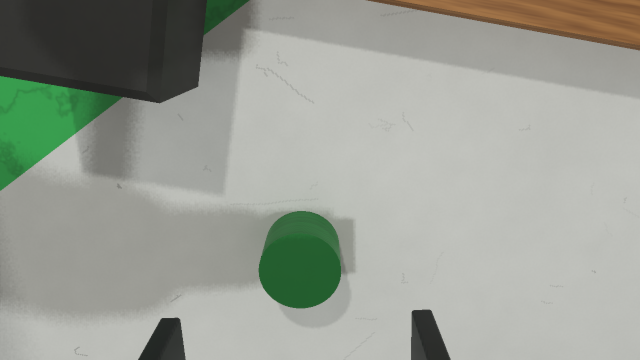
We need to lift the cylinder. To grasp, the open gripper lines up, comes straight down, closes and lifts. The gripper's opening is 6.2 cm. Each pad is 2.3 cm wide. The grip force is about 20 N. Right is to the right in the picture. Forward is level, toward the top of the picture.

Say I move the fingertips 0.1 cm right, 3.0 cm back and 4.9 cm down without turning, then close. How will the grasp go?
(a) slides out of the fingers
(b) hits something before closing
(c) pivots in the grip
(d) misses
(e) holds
d

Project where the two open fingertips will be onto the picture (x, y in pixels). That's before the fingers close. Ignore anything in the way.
(226, 341) and (386, 336)
